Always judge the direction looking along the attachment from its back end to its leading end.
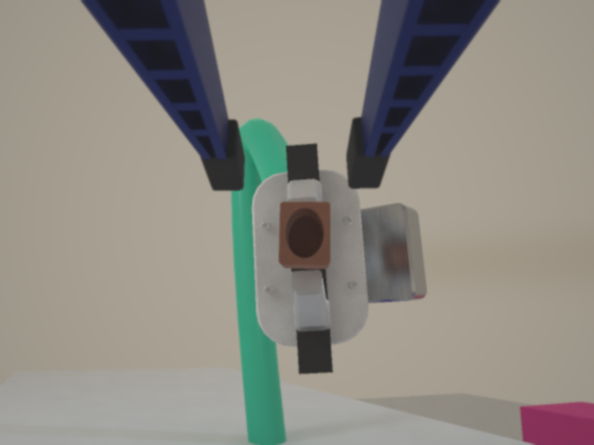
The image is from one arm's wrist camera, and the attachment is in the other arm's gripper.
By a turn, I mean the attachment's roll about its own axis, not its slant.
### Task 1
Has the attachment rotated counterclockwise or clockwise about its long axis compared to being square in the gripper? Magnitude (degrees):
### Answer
4.4 deg counterclockwise
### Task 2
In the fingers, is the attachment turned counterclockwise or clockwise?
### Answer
Counterclockwise
